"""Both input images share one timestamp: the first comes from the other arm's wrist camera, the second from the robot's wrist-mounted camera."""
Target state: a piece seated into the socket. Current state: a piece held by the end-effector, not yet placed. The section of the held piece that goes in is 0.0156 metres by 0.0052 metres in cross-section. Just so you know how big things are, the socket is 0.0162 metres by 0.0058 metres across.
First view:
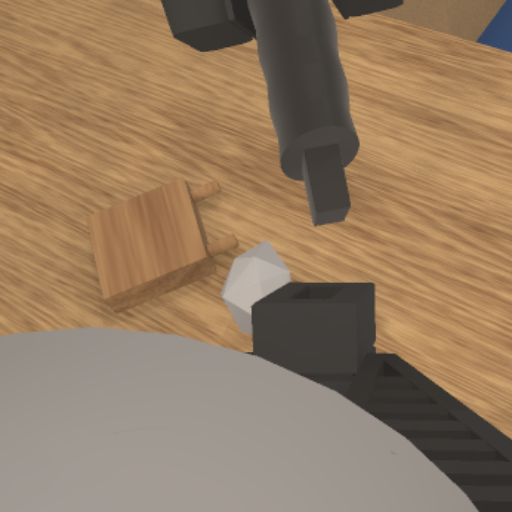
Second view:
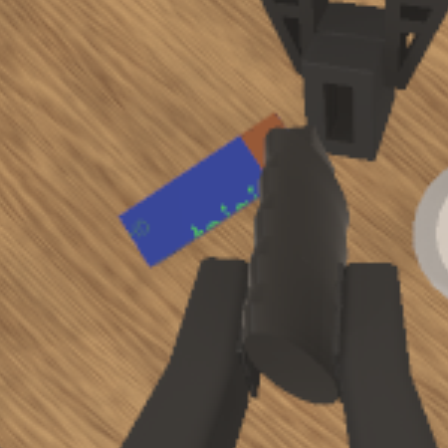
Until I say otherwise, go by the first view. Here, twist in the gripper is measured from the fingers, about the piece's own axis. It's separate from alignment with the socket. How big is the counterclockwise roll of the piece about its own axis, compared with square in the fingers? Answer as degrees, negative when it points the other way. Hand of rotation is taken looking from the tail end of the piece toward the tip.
12.8
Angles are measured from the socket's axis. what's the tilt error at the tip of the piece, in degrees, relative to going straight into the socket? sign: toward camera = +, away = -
+10.3°
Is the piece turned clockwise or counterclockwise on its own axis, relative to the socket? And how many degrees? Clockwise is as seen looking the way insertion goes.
Counterclockwise, 12.8°
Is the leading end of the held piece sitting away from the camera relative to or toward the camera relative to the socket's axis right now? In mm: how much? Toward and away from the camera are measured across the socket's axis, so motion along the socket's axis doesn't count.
Toward, 1.0 mm
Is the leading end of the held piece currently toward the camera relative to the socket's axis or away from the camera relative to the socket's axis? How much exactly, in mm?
Toward, 1.0 mm
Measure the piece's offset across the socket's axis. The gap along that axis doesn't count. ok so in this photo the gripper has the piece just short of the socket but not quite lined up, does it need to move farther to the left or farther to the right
farther to the left
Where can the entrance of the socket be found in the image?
(318, 291)
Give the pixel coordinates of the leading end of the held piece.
(331, 217)
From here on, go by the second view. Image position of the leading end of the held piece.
(312, 148)
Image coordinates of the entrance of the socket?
(338, 114)
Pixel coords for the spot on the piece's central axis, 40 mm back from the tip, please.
(297, 332)
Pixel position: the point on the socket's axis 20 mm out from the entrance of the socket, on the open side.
(312, 182)
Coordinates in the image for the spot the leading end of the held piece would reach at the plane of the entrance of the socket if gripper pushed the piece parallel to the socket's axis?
(327, 111)
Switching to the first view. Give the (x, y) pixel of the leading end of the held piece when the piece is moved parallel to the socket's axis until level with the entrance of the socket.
(333, 292)
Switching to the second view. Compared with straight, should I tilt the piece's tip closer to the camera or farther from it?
Farther from the camera.
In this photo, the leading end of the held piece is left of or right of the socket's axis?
Left
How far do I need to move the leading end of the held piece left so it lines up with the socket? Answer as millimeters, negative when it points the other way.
-2.5
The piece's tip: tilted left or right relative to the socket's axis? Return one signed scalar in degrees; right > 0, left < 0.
-13.5
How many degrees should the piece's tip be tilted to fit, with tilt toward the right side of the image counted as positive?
13.5°
